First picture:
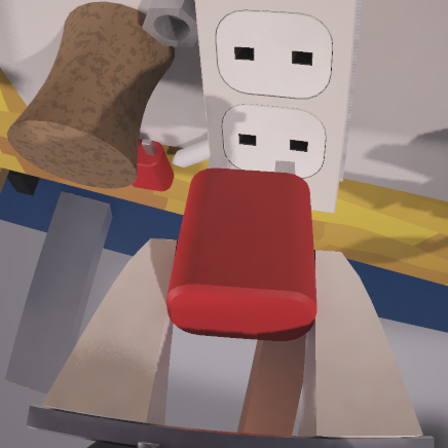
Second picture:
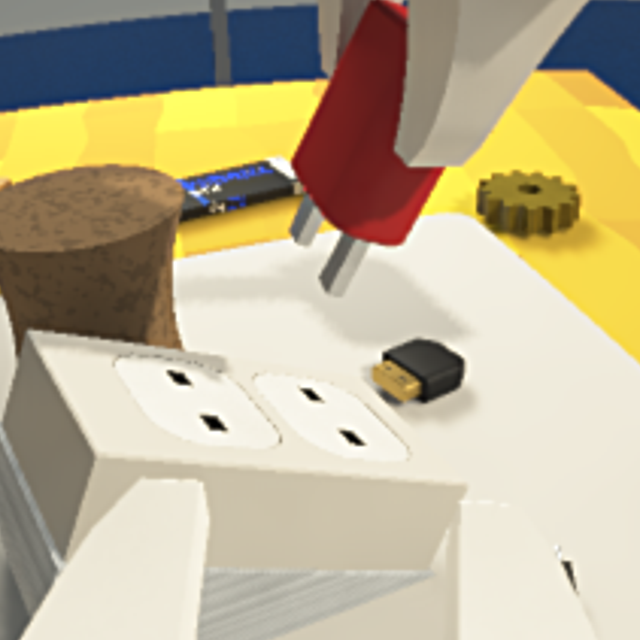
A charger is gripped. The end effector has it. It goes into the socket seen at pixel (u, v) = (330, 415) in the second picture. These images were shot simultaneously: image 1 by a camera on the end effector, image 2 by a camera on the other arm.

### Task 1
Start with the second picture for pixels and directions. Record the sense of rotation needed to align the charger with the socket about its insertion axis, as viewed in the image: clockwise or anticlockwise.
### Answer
anticlockwise

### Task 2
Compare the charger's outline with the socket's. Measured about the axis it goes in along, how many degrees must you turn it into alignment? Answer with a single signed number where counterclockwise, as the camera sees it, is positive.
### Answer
+4 degrees

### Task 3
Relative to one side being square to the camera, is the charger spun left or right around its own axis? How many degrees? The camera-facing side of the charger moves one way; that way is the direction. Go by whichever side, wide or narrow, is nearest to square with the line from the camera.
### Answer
Right, 32°

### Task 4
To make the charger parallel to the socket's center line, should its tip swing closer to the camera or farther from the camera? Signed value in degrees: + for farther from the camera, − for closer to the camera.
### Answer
-9

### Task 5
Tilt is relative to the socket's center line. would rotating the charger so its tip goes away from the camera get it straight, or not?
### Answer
no

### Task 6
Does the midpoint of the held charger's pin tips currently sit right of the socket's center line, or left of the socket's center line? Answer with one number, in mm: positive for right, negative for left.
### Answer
-18

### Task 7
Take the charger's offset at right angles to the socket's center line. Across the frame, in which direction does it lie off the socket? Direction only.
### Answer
left

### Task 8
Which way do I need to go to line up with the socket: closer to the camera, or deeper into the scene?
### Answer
Deeper into the scene.

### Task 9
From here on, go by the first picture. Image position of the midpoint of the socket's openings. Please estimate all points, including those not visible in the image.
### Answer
(273, 55)

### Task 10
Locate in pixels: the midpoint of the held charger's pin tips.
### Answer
(251, 162)

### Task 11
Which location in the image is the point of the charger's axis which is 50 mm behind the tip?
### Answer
(243, 280)

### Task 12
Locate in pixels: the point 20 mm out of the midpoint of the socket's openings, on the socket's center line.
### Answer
(262, 78)

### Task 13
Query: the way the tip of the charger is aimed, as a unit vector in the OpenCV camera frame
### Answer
[0.09, -0.72, 0.69]

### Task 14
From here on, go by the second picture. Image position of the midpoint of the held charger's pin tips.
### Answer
(313, 264)

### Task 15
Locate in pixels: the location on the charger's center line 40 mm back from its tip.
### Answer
(389, 116)

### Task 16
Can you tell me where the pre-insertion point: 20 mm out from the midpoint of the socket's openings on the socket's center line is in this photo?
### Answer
(359, 347)

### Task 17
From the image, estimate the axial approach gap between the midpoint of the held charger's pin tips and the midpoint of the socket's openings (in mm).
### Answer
39 mm

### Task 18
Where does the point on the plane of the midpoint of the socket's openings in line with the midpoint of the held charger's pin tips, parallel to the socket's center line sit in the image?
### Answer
(257, 406)

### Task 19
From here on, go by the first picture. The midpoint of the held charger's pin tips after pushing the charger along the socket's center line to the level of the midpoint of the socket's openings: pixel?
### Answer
(273, 106)

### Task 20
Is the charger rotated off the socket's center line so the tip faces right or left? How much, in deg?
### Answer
Left, 10°

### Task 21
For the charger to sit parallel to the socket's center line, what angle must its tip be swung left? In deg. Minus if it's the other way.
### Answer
-10
